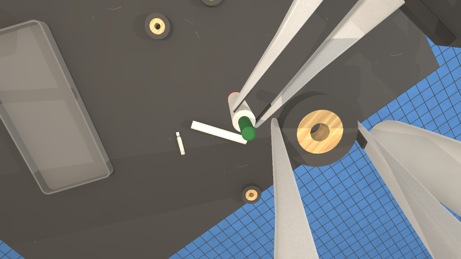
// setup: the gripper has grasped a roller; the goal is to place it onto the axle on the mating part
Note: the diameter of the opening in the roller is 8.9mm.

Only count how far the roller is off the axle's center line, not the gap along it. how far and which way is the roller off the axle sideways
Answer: 32 mm right
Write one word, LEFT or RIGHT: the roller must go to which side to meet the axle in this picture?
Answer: LEFT
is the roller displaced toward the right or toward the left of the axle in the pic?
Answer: toward the right
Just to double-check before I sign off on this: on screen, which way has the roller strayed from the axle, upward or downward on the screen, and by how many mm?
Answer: Upward, 5 mm
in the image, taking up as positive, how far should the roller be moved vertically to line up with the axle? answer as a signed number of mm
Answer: -5 mm
